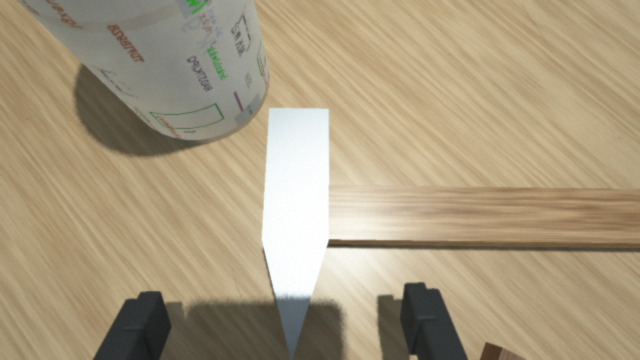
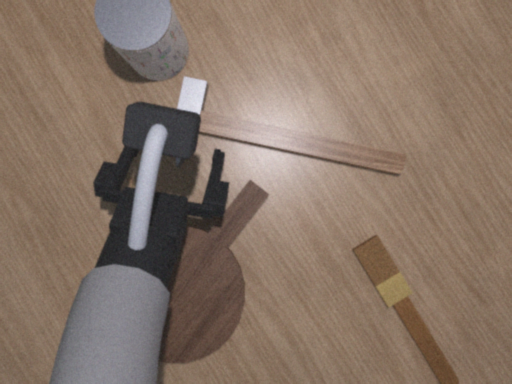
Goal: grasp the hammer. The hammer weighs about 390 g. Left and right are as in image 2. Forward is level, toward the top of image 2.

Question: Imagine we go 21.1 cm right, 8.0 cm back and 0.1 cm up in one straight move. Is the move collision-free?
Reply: Yes
